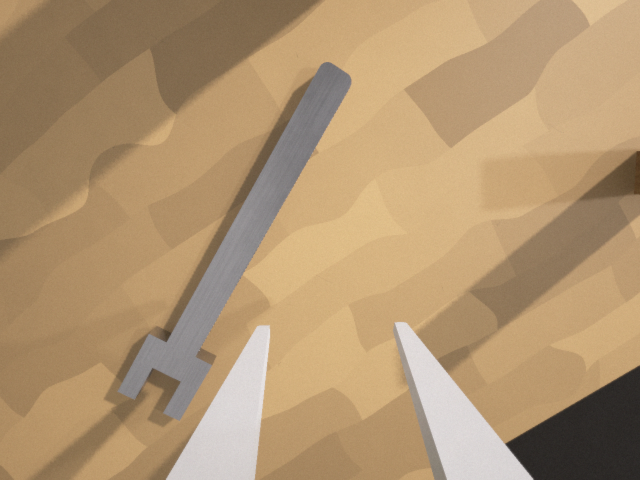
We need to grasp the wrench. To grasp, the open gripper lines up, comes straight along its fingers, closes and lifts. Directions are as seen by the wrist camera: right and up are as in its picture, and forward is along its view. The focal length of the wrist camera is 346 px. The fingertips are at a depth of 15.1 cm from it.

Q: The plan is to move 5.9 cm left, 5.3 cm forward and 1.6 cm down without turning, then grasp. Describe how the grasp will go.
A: A finger hits the wrench on the way in.

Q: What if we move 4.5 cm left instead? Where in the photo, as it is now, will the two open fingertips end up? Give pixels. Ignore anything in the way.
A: (166, 329) and (291, 326)

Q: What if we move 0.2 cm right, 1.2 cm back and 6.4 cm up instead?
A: (269, 175) and (404, 174)

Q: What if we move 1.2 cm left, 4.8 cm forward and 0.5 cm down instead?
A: (260, 316) and (354, 314)

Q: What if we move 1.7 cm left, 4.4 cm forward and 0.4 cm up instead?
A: (250, 301) and (346, 299)

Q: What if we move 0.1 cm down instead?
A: (269, 331) and (393, 328)

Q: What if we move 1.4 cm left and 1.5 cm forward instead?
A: (245, 321) and (358, 318)

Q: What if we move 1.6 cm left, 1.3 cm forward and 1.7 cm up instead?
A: (240, 285) and (354, 283)

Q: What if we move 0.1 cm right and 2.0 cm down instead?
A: (272, 375) and (395, 371)
